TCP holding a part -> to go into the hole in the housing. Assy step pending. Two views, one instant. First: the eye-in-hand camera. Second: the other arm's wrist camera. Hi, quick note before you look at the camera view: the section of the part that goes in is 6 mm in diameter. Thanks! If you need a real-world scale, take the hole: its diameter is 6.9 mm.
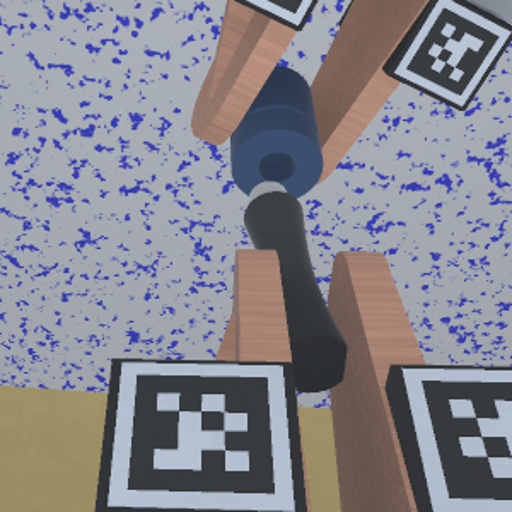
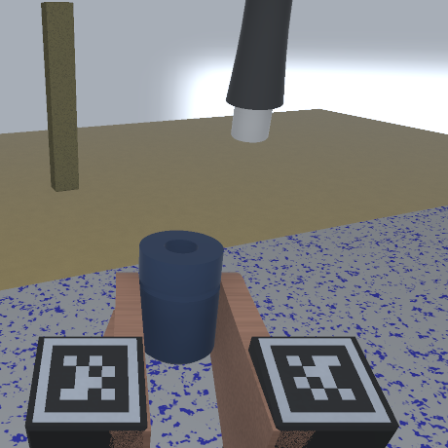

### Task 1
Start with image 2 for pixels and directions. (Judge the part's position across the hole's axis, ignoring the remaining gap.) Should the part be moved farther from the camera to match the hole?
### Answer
Yes
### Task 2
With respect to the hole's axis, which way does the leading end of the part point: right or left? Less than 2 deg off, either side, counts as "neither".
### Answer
neither
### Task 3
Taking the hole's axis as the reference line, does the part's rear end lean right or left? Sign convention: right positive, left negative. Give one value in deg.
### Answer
1
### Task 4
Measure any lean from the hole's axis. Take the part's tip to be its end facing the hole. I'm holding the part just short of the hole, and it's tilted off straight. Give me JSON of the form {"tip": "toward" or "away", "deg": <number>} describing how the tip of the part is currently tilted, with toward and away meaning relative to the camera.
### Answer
{"tip": "away", "deg": 9}
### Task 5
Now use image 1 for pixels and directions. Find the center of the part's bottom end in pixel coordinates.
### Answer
(267, 197)
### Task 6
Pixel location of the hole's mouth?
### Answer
(276, 167)
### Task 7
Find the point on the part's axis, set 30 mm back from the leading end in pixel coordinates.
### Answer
(301, 319)
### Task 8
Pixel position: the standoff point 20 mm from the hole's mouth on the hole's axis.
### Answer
(284, 238)
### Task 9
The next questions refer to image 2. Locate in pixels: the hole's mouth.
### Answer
(181, 246)
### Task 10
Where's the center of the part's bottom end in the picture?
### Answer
(249, 136)
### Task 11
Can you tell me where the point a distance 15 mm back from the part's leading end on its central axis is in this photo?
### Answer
(263, 39)
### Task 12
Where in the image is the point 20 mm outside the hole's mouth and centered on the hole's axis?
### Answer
(187, 148)
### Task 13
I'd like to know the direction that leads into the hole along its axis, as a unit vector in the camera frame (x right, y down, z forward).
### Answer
[0.00, 0.91, 0.41]
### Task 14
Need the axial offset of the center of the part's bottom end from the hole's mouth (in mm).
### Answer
24 mm
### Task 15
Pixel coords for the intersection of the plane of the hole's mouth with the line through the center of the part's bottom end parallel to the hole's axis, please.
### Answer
(234, 266)
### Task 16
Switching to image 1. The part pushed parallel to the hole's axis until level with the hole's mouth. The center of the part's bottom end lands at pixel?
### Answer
(260, 111)
